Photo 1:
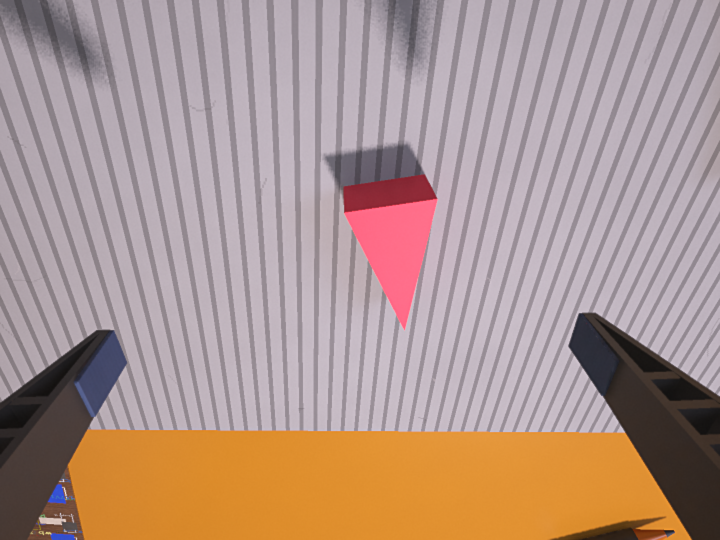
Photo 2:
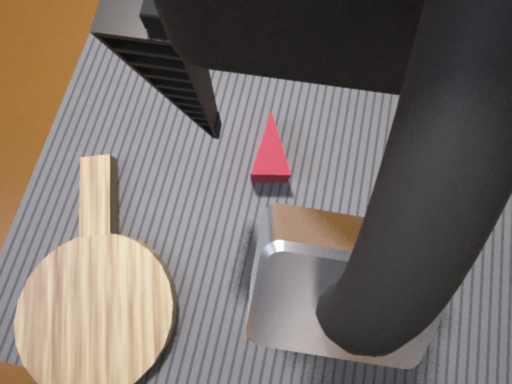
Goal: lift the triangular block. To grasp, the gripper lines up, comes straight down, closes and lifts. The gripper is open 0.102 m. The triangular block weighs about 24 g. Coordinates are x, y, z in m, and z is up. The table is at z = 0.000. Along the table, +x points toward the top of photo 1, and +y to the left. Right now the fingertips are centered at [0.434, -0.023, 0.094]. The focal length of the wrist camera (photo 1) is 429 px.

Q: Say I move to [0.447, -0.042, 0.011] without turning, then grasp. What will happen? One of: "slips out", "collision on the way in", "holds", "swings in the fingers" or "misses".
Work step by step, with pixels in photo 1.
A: Open fingertips: [260, 167] and [529, 160]
Their height above the table: 0.011 m
Way in: clear.
Between the pads: nothing. They close 0.003 m to the side of it.
Answer: misses
